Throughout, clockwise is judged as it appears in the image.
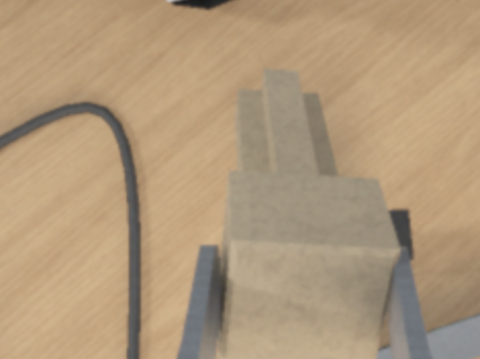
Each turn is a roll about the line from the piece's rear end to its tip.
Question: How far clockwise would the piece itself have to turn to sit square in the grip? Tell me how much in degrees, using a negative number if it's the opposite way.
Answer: -7.3
